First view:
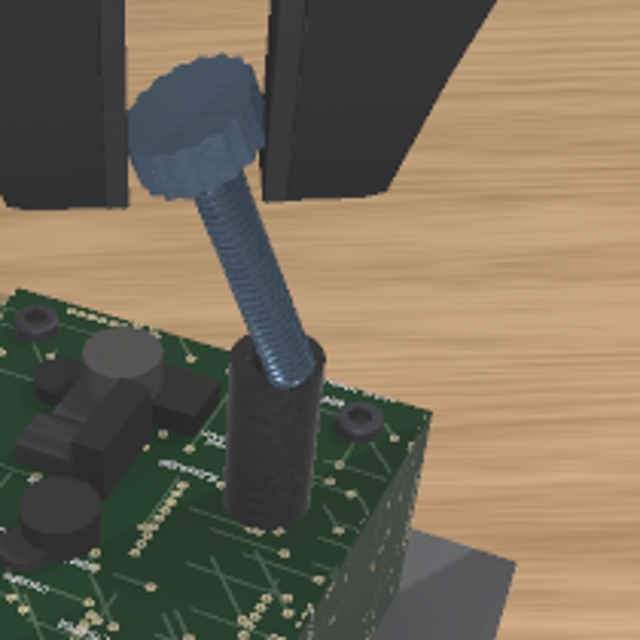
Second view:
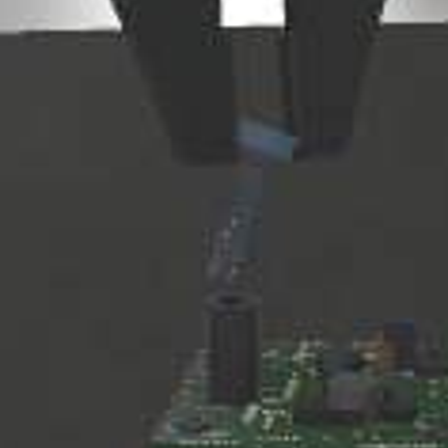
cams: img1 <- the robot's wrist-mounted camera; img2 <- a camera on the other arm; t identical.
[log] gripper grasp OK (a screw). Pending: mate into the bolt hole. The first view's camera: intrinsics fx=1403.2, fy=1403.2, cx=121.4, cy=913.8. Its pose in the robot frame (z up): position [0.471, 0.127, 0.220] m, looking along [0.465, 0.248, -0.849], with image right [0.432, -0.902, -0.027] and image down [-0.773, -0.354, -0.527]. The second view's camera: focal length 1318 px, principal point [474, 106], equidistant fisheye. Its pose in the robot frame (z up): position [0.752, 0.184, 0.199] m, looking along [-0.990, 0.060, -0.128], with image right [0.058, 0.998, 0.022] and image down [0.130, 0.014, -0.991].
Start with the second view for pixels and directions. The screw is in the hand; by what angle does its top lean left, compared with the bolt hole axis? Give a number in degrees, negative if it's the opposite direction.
-19
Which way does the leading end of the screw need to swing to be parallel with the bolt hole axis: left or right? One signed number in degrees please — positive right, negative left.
19
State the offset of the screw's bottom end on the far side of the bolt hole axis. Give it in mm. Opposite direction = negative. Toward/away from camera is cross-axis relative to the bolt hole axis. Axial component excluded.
4.2
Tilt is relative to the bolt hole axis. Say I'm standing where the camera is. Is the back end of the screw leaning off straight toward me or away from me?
Away
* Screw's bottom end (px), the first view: [292, 370]
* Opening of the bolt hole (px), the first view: [277, 357]
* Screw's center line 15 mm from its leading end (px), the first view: [229, 213]
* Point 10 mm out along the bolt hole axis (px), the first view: [286, 245]
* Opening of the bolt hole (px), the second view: [232, 300]
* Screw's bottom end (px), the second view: [217, 278]
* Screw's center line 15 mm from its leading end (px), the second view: [249, 183]
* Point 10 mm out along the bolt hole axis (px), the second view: [231, 234]
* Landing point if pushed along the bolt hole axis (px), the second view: [217, 293]
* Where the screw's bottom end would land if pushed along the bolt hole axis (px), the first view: [289, 394]
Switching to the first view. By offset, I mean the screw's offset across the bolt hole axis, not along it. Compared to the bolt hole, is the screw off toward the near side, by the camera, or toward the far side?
Toward the near side, 4.6 mm.
